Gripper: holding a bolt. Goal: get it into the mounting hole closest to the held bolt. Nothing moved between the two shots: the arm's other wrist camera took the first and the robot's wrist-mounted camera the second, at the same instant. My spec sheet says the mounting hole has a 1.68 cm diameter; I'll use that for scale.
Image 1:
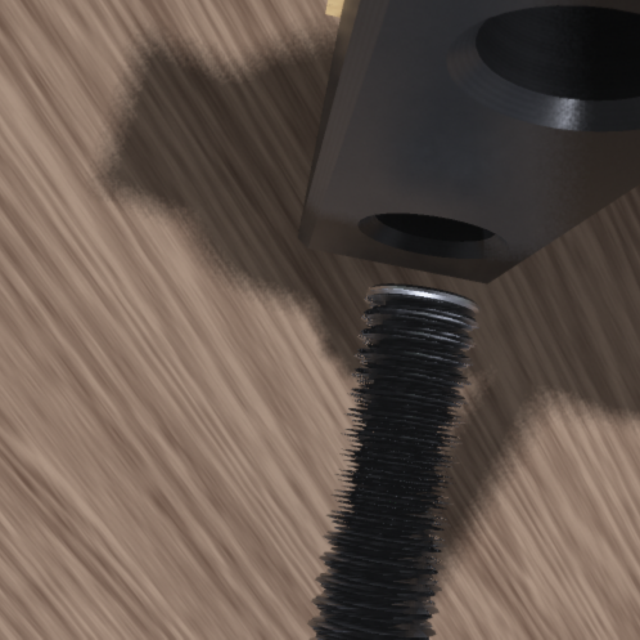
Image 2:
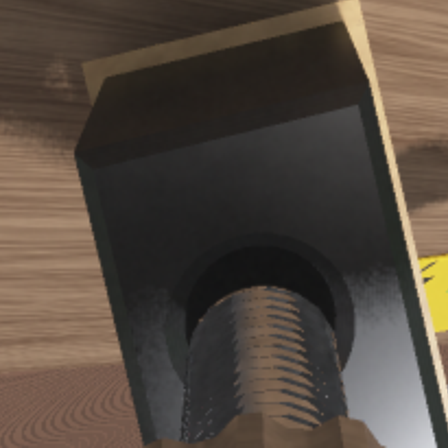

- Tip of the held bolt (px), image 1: x=423, y=297
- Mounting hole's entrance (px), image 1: x=432, y=237
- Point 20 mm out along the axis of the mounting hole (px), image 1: x=410, y=383
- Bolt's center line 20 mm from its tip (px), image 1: x=399, y=448
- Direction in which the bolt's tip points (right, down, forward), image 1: [0.16, -0.96, 0.24]
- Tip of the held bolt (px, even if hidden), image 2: x=262, y=356
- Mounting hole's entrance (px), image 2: x=260, y=326
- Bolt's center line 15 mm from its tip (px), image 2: x=264, y=417
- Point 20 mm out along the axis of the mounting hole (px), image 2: x=264, y=402
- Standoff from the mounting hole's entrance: 8.4 mm
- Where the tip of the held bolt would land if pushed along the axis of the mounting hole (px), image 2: x=260, y=327
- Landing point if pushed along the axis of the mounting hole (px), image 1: x=433, y=237

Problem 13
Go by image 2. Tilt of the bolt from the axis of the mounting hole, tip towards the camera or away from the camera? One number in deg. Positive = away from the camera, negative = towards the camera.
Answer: 0
